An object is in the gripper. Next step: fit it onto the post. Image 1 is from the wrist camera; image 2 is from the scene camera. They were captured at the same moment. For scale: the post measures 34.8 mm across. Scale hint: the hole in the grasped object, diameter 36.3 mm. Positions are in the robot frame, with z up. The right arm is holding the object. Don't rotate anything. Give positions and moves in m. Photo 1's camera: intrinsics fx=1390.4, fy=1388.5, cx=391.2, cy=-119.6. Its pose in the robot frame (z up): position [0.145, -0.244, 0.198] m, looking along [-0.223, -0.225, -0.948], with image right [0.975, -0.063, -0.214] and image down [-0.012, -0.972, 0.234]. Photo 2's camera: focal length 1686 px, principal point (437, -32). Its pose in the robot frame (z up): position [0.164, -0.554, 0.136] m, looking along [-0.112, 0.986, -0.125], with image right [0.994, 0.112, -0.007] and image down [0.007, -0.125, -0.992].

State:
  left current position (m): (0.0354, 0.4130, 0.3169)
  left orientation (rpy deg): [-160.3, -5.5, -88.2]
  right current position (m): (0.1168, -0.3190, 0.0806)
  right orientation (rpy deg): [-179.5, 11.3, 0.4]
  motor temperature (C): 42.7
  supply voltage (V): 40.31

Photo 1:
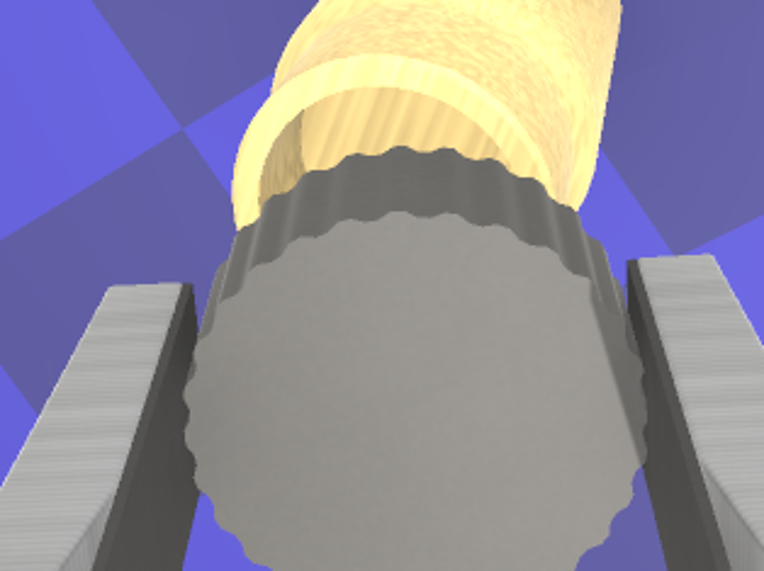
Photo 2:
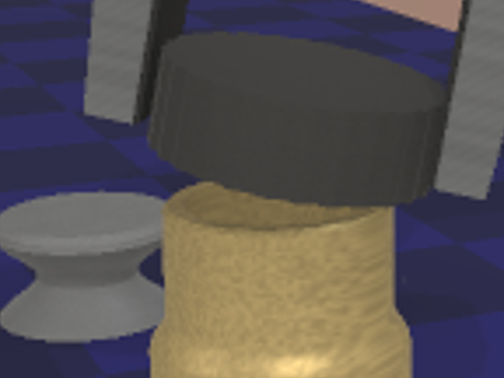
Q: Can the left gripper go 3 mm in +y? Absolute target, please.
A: (0.0354, 0.4160, 0.3169)

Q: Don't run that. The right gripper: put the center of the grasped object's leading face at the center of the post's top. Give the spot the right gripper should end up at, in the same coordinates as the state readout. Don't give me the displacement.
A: (0.1129, -0.3099, 0.0721)
